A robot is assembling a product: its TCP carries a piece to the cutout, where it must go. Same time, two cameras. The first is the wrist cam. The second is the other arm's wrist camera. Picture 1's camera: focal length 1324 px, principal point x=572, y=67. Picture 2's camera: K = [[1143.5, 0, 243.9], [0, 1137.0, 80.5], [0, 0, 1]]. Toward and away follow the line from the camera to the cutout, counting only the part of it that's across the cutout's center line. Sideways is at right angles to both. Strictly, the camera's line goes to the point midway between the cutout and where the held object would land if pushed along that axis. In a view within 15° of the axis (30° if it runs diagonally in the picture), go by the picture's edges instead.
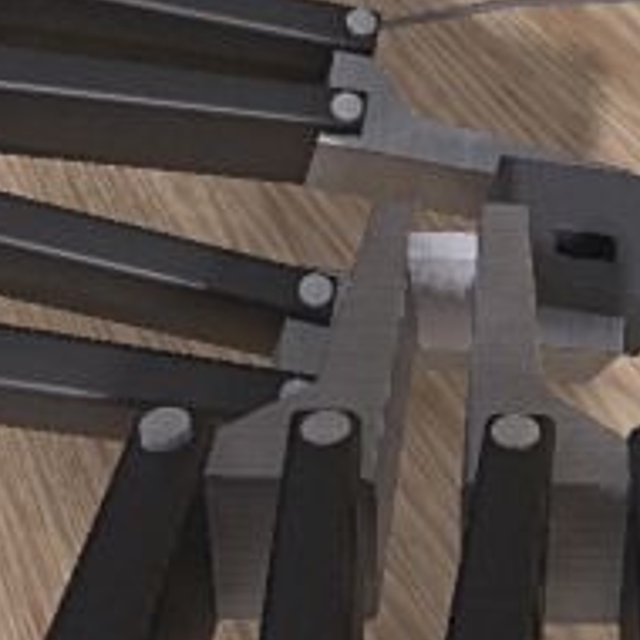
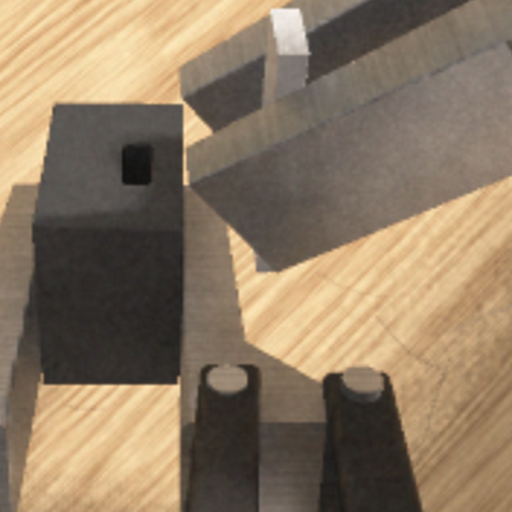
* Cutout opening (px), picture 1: x=586, y=244
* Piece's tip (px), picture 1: x=450, y=338
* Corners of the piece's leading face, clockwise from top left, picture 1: x=422, y=326, x=479, y=327, x=478, y=350, x=421, y=348
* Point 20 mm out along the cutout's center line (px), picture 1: x=614, y=189
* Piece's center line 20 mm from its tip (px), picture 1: x=446, y=288
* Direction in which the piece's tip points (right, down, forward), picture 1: [-0.05, 0.49, 0.87]
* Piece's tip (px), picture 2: x=265, y=247
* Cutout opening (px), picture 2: x=136, y=162
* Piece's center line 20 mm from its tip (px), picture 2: x=278, y=130
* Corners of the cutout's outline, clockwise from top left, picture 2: x=122, y=143, x=152, y=143, x=151, y=183, x=118, y=182
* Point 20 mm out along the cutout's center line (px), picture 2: x=135, y=37
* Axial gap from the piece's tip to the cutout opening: 0.7 mm
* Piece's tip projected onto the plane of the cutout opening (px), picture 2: x=265, y=252
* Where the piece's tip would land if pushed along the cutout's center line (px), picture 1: x=450, y=339
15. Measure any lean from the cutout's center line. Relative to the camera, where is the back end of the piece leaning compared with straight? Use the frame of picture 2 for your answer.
Toward the camera
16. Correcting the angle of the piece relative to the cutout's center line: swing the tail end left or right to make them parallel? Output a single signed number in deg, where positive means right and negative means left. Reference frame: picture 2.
-1
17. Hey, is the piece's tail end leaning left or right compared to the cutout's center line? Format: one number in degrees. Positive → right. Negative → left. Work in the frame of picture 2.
+1
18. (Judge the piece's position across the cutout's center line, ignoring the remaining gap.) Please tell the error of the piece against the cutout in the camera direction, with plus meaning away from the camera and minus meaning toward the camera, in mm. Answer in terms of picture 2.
-17.6 mm
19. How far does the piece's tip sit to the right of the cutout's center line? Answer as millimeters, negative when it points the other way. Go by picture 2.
+17.1
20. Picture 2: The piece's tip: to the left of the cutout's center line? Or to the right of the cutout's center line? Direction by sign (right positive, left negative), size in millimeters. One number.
+17.1
